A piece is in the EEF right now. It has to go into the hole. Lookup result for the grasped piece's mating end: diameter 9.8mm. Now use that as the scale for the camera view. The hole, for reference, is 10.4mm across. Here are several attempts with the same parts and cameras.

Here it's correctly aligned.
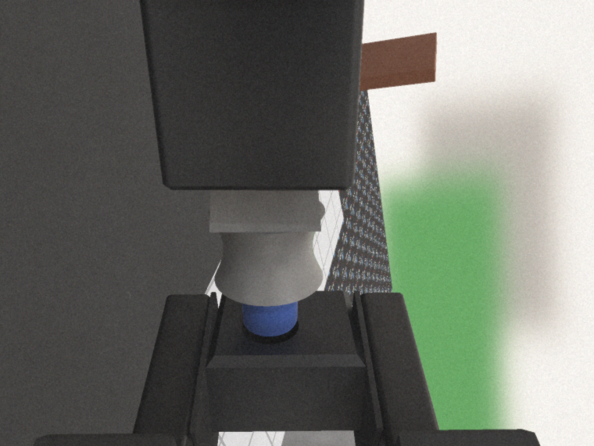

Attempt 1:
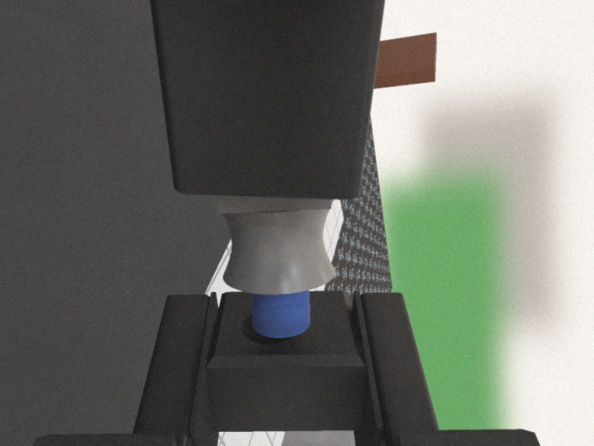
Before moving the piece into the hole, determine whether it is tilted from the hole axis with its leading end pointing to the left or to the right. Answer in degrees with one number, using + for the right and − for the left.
2
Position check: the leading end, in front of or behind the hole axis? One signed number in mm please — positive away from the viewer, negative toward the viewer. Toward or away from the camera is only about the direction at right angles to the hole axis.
-4
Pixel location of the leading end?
(281, 325)
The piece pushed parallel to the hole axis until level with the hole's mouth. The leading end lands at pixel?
(281, 339)

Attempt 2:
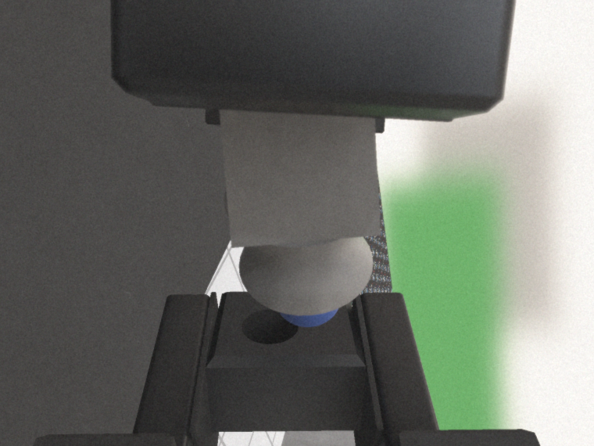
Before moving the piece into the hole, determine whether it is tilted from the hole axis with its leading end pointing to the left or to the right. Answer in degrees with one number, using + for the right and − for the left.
4
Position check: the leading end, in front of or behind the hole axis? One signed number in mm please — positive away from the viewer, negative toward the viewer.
-9
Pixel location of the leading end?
(308, 301)
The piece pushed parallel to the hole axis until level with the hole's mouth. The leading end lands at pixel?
(307, 359)

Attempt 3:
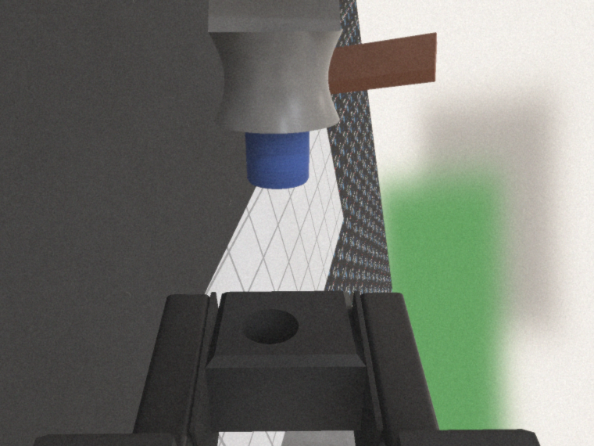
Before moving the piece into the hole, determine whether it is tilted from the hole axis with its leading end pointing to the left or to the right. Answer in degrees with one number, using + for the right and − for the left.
0
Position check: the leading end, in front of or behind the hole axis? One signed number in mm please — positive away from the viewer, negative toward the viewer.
1
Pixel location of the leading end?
(278, 179)
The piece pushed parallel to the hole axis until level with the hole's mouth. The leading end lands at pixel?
(280, 322)

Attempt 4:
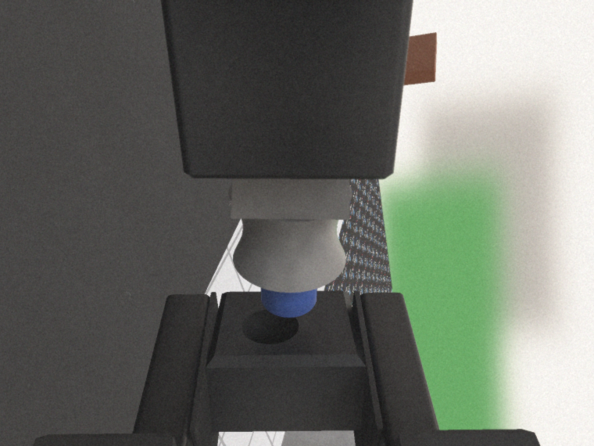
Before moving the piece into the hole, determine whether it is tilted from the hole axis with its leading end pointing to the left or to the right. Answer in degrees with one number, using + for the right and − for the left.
-1
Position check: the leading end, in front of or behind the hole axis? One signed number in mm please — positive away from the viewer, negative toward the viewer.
0
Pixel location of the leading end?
(288, 299)
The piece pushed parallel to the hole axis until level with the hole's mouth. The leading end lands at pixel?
(288, 325)
